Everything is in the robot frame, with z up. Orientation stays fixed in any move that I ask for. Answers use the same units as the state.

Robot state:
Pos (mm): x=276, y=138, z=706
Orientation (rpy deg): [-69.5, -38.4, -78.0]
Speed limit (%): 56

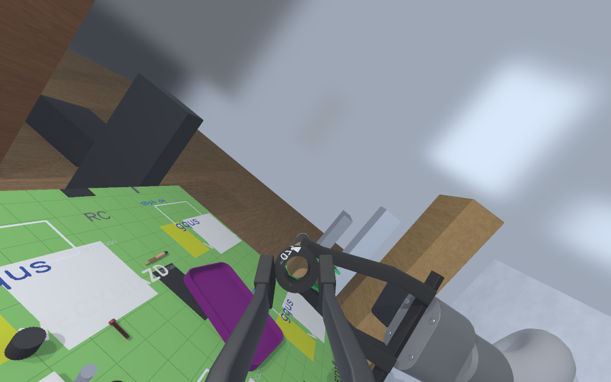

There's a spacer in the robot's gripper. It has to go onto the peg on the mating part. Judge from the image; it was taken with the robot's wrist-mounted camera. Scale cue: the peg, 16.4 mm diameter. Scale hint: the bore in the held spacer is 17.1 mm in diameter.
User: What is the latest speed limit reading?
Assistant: 56%
